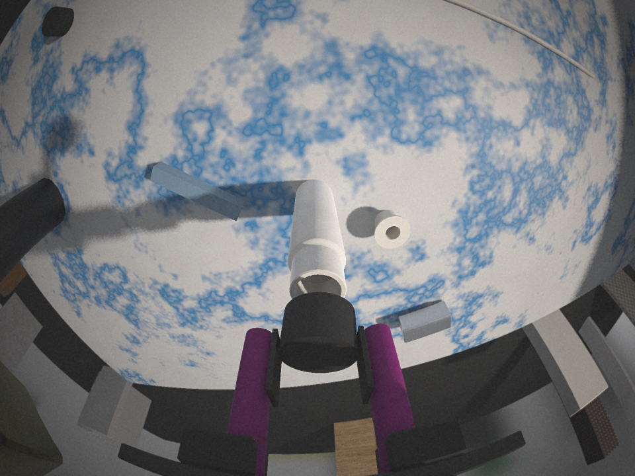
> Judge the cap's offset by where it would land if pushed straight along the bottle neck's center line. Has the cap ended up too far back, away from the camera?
Yes
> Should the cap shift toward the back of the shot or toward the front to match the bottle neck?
Toward the front
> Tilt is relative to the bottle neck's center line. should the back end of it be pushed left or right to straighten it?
right
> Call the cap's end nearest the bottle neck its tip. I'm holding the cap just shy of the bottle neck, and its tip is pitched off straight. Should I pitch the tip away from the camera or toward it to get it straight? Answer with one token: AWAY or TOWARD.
AWAY
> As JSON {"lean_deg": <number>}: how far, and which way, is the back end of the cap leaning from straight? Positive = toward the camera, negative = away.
{"lean_deg": -4}
